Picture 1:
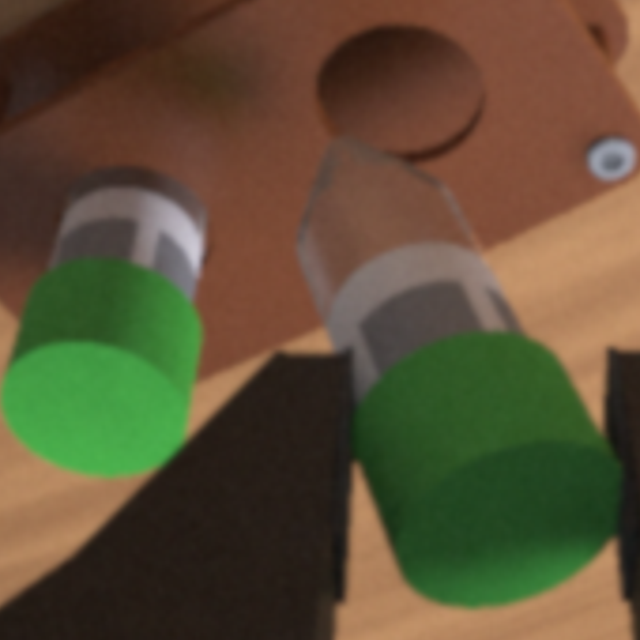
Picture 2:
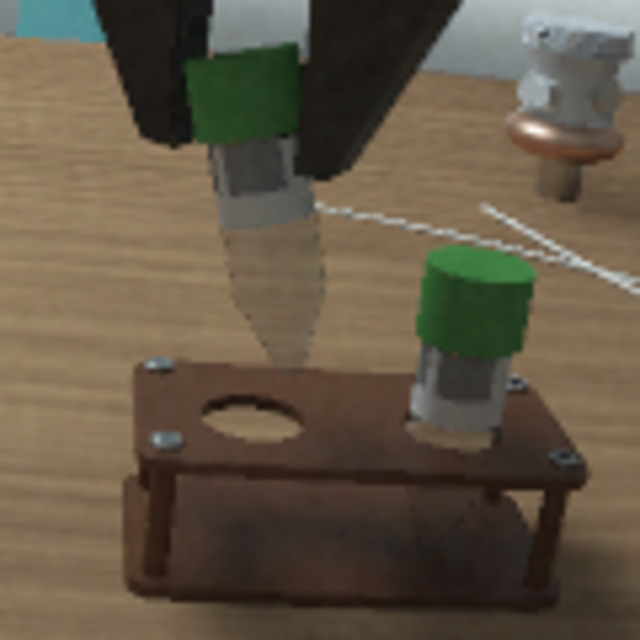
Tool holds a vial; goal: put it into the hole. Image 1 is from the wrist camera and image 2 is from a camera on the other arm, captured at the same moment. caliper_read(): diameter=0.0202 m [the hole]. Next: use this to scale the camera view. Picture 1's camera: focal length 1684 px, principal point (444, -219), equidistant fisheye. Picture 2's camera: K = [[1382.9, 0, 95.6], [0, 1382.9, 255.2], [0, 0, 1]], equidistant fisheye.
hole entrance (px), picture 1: (399, 96)
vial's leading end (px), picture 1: (341, 151)
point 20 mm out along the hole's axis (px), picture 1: (397, 198)
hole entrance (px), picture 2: (253, 416)
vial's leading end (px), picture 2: (292, 372)
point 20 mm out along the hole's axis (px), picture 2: (265, 318)
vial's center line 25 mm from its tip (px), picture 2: (272, 241)
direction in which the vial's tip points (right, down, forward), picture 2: [0.18, 0.97, 0.17]
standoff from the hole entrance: 10.7 mm
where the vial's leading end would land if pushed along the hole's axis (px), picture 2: (285, 425)
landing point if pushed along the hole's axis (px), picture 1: (345, 99)
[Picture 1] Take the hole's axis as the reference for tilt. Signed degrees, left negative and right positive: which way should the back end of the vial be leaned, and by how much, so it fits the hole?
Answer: -16°
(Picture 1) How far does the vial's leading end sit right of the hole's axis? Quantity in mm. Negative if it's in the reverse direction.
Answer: -6.4
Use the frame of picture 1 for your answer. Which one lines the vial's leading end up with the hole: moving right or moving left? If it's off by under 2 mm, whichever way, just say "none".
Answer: right
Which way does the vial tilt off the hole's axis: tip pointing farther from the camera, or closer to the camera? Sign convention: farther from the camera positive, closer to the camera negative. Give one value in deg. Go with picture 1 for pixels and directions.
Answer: +1
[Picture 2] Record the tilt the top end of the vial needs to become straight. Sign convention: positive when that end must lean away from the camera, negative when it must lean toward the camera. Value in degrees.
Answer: -6°
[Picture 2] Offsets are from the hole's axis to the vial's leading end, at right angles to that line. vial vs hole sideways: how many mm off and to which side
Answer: 6.1 mm, right
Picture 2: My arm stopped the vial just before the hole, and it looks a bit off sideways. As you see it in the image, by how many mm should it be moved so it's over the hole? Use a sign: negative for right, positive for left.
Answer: +6.1 mm
